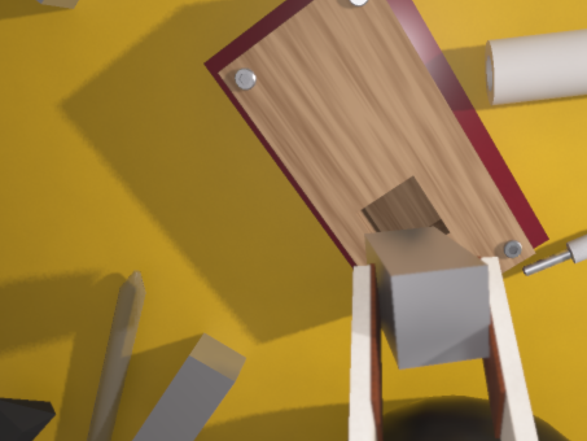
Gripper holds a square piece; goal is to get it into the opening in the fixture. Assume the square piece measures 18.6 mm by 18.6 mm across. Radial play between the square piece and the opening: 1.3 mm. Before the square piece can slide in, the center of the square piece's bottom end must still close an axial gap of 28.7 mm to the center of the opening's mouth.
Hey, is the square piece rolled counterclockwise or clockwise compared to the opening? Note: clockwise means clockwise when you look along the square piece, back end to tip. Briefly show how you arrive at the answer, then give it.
Across its tip, its midline runs from (367, 268) to (436, 260)
Matched to the opening, that would run from (373, 284) to (430, 244)
So it's rolled about 29° clockwise
Answer: Clockwise
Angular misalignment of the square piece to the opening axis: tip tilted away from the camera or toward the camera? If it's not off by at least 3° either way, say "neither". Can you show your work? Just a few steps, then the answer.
Tip at (402, 264)
30 mm back along its center line: (424, 293)
If it were straight, that would be at (404, 308)
The difference has a component of 12.7 px toward the camera
At about 4.22 px/mm, that's 12.7 / 4.22 = 3.0 mm
Its back end leans asin(3.0 / 30) = 6° that way, so its tip points away from the camera
Answer: Away
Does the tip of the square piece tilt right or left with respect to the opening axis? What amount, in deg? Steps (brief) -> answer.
Tip at (402, 264)
30 mm back along its center line: (424, 293)
If it were straight, that would be at (404, 308)
The difference has a component of 20.9 px right
At about 4.56 px/mm, that's 20.9 / 4.56 = 4.6 mm
Its back end leans asin(4.6 / 30) = 9° that way, so its tip points left
Answer: 9° left
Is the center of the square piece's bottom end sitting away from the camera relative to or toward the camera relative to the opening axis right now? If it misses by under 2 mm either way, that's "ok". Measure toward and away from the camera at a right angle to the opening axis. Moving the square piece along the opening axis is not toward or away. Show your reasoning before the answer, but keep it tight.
Tip at (402, 264), opening at (403, 223)
Gap along the axis ≈ 28.7 mm
Pushed straight in, it lands at (400, 234)
Its miss has a component of 11.3 px away from the camera
Scale that way ≈ 3.14 px/mm
Offset = 11.3 / 3.14 = 3.6 mm
Answer: Away
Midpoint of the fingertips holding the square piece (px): (426, 285)
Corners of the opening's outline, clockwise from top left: (355, 213), (413, 175), (450, 232), (393, 268)
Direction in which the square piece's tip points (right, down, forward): [-0.17, -0.28, 0.95]
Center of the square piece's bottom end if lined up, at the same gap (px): (405, 251)
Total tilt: 11°
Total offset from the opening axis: 3.8 mm
